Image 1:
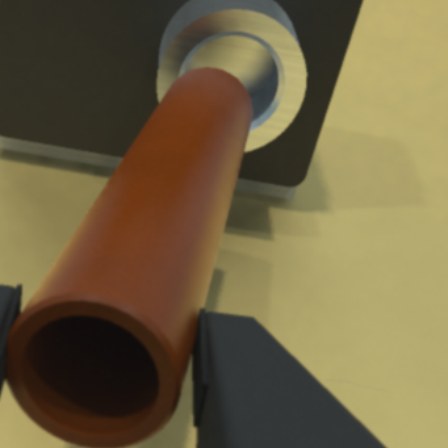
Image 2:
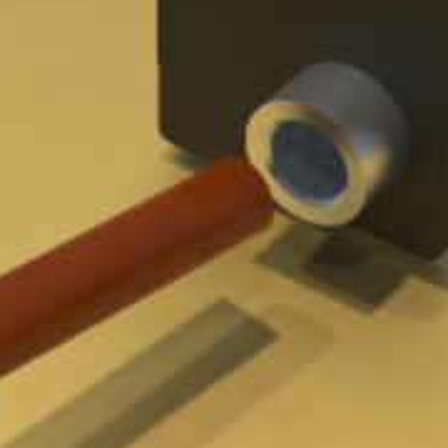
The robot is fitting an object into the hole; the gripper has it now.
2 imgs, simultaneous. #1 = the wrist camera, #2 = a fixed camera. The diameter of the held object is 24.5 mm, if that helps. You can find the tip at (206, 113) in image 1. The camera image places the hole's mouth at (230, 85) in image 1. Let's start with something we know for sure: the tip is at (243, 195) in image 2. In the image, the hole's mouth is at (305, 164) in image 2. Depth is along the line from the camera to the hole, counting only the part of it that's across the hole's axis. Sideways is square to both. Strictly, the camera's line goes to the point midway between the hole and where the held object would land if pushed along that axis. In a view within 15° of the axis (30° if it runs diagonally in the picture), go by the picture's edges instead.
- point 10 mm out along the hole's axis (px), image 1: (232, 98)
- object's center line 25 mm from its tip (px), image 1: (195, 140)
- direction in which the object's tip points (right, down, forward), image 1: [0.22, -0.47, 0.85]
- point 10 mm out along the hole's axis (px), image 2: (286, 181)
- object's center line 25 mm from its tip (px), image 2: (183, 227)
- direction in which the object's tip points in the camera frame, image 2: [0.72, -0.38, 0.59]
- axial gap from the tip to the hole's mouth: 21 mm
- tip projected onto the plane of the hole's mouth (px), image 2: (284, 158)
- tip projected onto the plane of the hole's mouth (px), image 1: (205, 85)
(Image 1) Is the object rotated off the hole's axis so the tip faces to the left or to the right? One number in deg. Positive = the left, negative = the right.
-7
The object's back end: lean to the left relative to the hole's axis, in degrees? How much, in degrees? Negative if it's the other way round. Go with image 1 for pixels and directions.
7
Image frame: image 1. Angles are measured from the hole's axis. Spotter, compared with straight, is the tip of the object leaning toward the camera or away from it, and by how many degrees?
Away from the camera, 8°
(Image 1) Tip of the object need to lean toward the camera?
Yes
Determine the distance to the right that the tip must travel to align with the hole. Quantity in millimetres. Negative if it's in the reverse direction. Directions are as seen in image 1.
7
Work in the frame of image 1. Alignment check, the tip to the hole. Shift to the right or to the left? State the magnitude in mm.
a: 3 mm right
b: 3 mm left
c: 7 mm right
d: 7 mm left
c
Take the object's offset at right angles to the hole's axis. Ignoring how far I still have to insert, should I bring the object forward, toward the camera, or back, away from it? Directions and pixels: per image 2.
I should bring it forward.
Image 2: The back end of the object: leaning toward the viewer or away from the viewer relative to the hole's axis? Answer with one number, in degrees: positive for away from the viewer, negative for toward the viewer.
0
